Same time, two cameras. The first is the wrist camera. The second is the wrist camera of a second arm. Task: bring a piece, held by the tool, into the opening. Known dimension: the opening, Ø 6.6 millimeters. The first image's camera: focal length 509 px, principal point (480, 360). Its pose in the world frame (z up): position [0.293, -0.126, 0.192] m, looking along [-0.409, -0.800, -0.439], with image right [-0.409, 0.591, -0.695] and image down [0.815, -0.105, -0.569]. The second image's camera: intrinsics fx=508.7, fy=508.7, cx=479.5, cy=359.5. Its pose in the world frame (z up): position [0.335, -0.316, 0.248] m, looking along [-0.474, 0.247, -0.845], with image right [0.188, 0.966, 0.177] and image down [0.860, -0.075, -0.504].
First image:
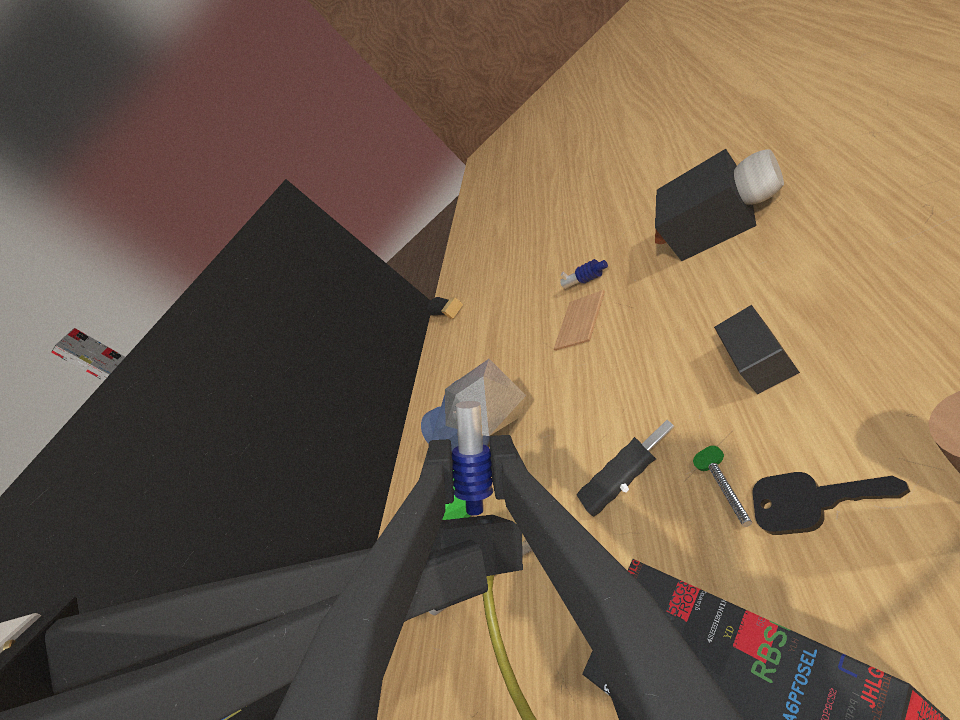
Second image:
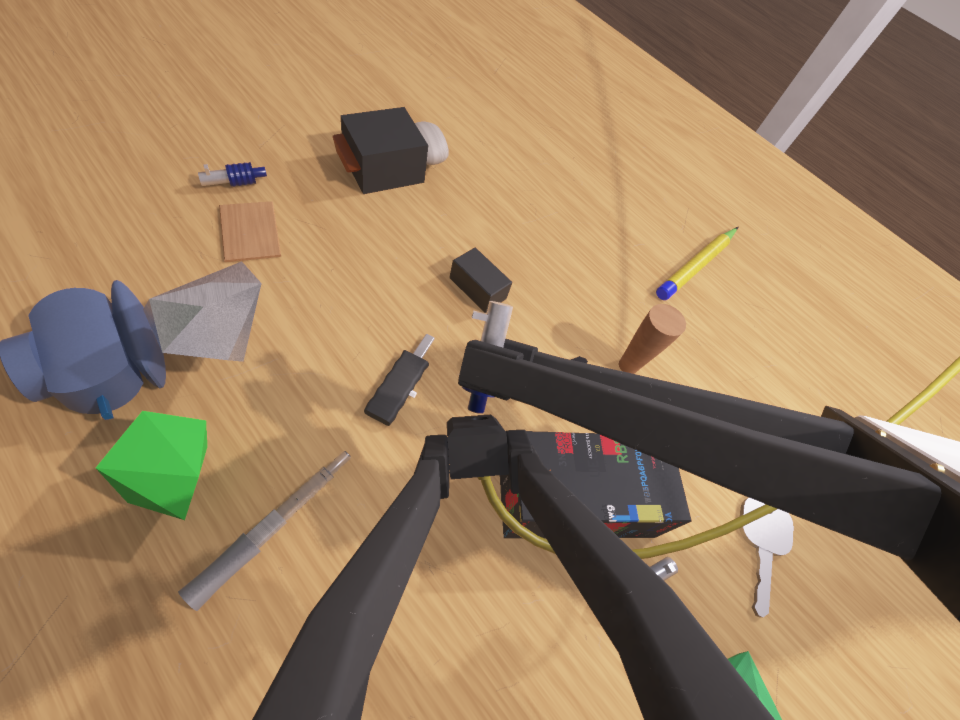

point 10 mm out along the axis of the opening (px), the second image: (478, 391)
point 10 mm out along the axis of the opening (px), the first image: (484, 491)
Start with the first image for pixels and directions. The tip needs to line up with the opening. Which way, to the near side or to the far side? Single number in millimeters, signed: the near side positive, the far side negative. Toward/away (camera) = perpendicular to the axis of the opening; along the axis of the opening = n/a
0
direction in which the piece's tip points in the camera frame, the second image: [-0.23, 0.95, 0.20]
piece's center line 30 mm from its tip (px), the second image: (495, 329)
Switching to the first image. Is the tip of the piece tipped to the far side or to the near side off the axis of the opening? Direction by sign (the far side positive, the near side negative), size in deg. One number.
19.1
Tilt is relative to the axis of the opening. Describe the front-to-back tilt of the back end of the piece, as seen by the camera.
Leaning toward the camera
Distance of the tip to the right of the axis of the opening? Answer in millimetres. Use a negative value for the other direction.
-3
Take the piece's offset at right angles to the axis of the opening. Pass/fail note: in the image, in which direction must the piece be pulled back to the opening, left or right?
Right
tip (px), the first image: (474, 511)
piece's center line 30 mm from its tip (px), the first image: (469, 429)
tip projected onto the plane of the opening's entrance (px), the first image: (475, 521)
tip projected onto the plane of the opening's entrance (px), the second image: (476, 420)
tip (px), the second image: (475, 410)
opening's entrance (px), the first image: (485, 521)
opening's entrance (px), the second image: (479, 418)
